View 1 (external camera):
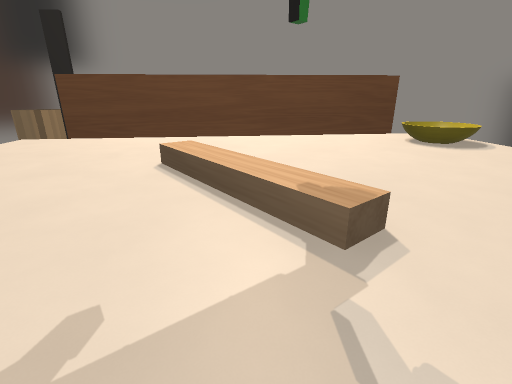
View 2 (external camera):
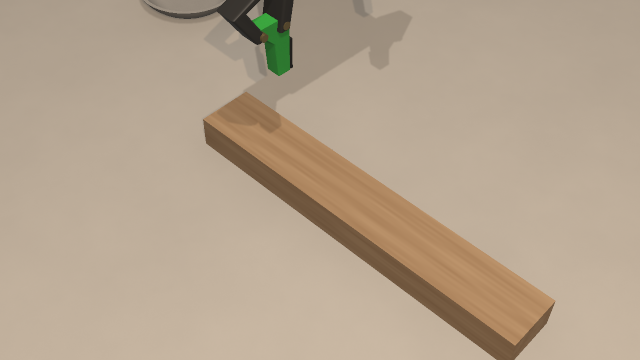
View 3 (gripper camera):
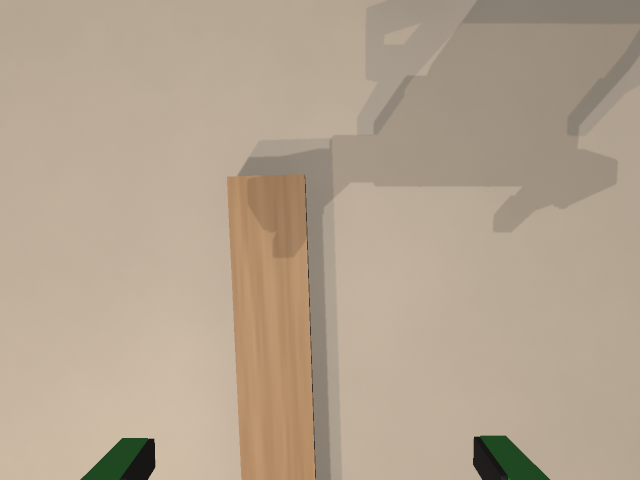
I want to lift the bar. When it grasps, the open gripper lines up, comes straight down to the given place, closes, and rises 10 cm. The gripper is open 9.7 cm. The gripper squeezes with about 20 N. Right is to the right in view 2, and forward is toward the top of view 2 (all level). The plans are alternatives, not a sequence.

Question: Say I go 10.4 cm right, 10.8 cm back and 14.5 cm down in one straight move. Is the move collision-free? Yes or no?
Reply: No

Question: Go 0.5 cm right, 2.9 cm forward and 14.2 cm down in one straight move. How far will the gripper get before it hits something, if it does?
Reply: About 10.6 cm

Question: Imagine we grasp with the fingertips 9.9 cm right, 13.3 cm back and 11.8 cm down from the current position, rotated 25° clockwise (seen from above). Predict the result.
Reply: It slips out as the fingers close.
